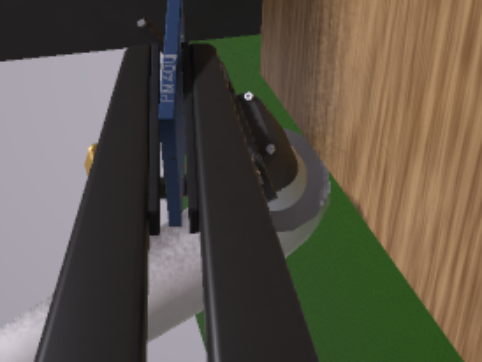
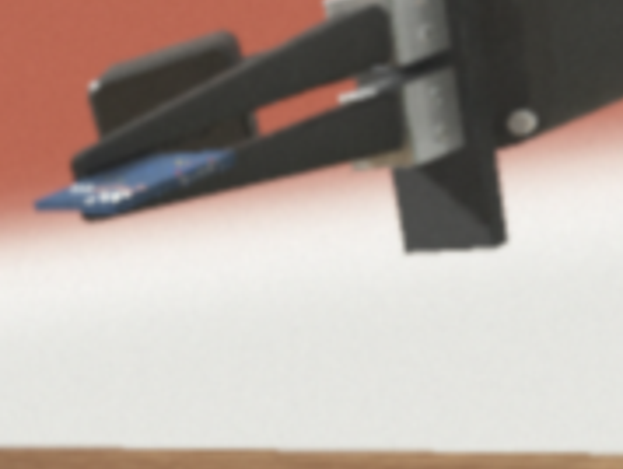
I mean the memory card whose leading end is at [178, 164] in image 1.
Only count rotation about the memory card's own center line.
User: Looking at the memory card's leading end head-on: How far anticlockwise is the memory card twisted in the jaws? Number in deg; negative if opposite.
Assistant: 4
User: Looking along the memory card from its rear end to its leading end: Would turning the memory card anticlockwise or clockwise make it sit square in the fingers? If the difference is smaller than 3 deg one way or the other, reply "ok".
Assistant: anticlockwise
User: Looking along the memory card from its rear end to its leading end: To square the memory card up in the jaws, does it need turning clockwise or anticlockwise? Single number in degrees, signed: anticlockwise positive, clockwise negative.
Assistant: 4
